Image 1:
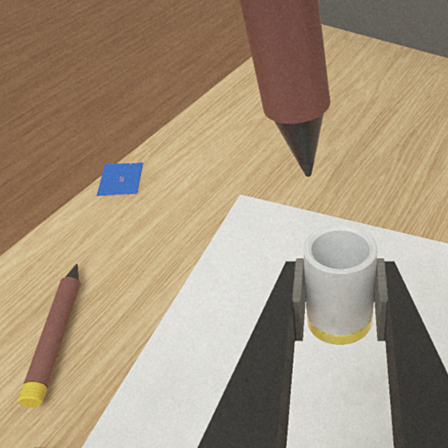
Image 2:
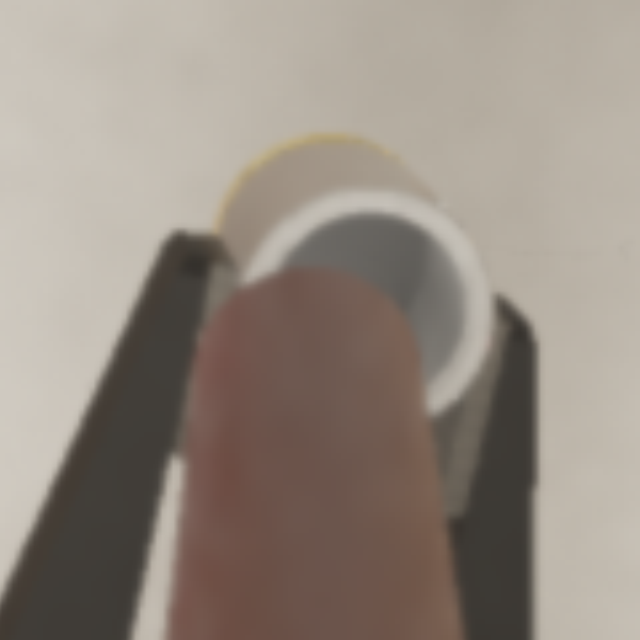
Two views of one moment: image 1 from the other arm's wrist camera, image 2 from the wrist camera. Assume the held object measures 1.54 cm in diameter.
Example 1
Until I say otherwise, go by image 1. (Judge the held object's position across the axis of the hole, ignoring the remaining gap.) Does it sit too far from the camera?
Yes.
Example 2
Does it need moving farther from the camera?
No.
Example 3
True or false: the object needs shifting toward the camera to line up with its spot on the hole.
True
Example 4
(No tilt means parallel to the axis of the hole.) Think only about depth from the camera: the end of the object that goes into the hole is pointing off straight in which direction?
Away from the camera
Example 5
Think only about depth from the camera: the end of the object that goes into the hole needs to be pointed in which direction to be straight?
Toward the camera
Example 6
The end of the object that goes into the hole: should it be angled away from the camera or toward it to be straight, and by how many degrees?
Toward the camera, 3.2°
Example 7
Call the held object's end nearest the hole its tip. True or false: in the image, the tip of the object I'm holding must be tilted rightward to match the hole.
False
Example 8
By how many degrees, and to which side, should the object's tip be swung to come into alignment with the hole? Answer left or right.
5.7 degrees, left
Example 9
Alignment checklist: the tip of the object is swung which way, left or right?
right
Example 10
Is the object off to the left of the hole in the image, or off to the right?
It's off to the left.
